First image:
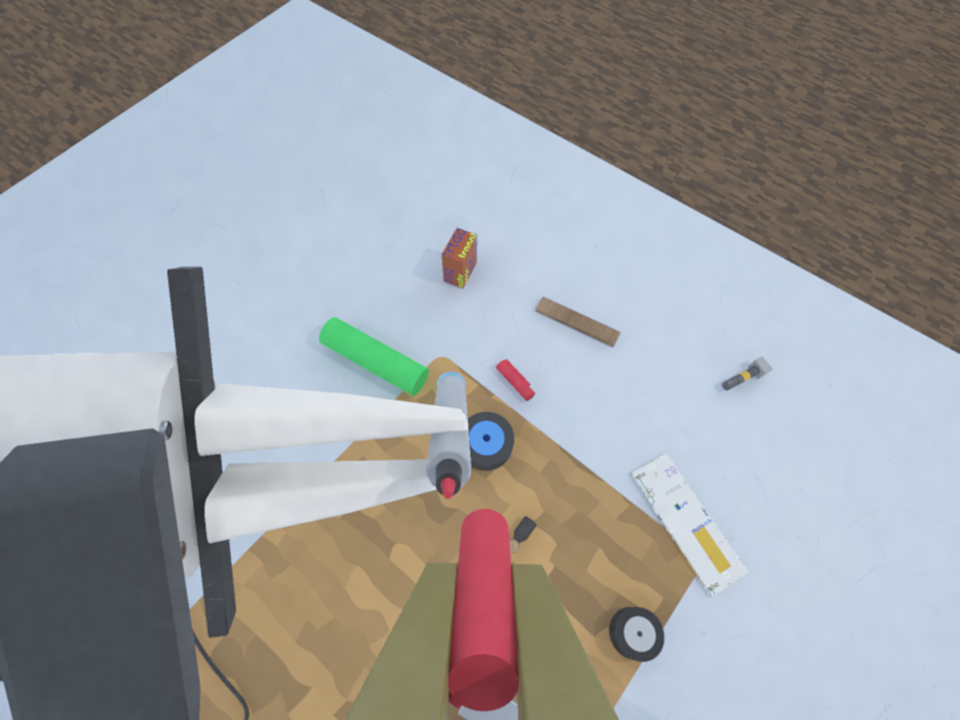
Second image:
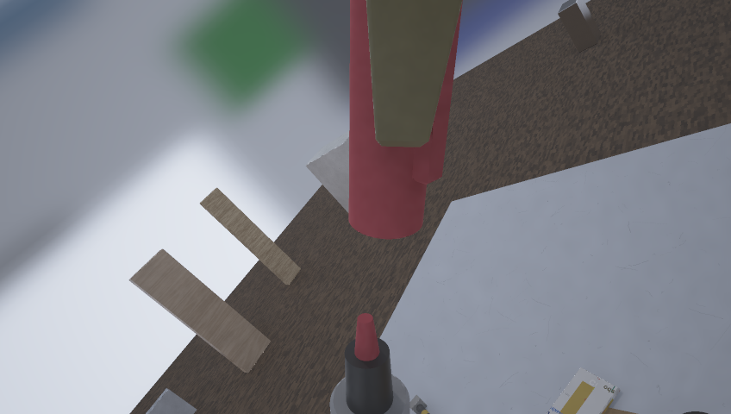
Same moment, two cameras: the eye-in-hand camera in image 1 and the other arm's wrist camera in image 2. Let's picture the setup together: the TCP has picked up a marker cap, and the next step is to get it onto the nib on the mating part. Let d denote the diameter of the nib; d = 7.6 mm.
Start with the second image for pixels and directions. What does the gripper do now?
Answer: Swing the marker cap's back end 4 deg to the left and 3 deg away from the viewer, pivoting on its leading end. Move the marker cap 3.7 mm to the left and 9.0 mm toward the viewer. Then push it straight on.

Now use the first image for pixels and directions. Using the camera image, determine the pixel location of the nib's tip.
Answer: [447, 494]

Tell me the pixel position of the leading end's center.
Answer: [485, 529]

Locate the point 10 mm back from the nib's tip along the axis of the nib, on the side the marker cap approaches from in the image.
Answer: [447, 513]

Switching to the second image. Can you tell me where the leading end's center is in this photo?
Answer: [385, 221]

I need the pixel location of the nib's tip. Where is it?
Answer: [365, 318]

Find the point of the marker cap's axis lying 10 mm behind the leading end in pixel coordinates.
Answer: [388, 159]

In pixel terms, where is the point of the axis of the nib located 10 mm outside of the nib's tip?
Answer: [361, 257]

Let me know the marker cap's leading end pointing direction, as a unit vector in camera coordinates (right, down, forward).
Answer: [-0.02, 0.90, 0.44]

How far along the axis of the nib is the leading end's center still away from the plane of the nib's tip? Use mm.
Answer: 11.2 mm

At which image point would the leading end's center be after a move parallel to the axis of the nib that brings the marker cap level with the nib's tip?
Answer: [387, 282]

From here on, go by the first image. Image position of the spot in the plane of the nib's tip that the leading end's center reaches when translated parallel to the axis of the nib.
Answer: [482, 507]
